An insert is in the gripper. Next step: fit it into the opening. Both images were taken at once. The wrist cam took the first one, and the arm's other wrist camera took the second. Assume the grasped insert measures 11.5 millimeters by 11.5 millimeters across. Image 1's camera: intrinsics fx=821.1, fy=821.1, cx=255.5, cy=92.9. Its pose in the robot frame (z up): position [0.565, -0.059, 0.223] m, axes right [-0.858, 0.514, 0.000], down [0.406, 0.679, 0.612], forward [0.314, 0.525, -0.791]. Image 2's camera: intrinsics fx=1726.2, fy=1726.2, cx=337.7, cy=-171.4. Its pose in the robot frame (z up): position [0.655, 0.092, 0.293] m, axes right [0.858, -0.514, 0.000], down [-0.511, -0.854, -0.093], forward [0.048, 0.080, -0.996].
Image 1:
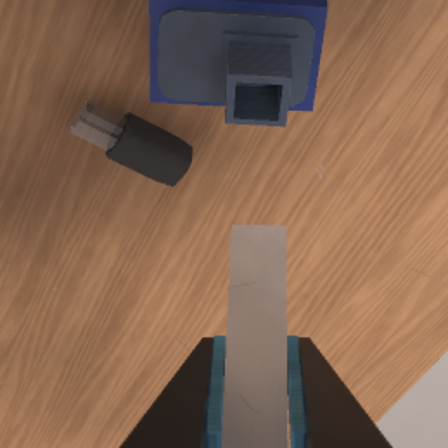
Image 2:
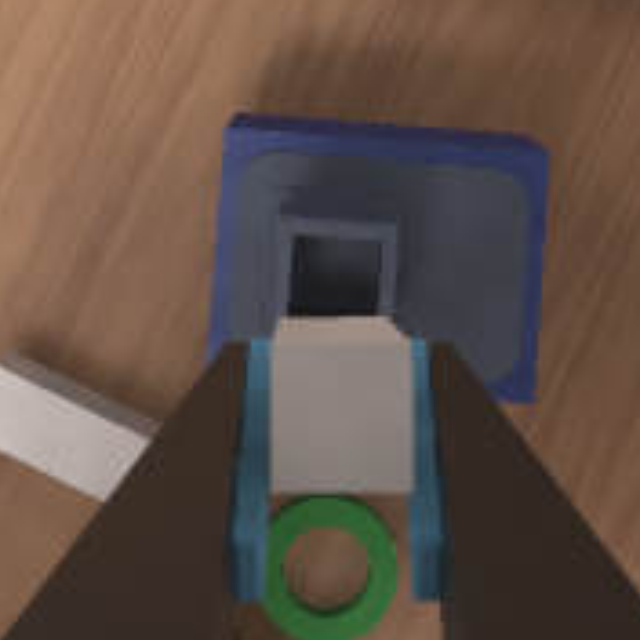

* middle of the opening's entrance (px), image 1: [257, 102]
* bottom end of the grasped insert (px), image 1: [258, 240]
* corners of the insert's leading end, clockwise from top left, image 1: [231, 224], [285, 225], [284, 255], [232, 255]
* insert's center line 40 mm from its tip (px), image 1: [255, 424]
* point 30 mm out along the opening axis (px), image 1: [257, 180]
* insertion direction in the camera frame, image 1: [0.00, -0.61, 0.79]
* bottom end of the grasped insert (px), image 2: [332, 372]
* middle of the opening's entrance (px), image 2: [334, 282]
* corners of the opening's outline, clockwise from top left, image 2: [293, 233], [383, 240], [376, 332], [286, 325]
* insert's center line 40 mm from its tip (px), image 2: [340, 409]
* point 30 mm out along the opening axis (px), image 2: [334, 325]
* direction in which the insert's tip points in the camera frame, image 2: [-0.02, 0.23, 0.97]
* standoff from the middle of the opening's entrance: 50.1 mm
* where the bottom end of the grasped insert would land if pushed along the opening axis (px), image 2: [333, 291]
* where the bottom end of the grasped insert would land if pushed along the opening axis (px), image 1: [258, 98]
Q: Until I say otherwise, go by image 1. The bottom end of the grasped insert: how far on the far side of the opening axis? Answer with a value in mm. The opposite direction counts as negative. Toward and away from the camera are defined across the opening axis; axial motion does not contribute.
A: -1.2
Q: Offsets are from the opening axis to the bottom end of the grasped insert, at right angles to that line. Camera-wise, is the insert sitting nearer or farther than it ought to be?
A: nearer
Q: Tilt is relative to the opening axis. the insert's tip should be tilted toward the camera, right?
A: no
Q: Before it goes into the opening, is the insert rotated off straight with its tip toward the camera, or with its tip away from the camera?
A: It's rotated with its tip toward the camera.
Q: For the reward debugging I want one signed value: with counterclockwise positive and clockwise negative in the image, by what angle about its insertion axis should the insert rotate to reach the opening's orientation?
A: -4°
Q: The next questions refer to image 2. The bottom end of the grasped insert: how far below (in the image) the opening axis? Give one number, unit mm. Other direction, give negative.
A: 1.2
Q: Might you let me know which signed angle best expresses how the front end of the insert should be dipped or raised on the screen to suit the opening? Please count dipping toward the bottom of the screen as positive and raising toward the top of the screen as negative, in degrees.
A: -8°
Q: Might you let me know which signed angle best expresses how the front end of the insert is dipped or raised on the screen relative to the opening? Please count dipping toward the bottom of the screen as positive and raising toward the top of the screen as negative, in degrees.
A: +8°
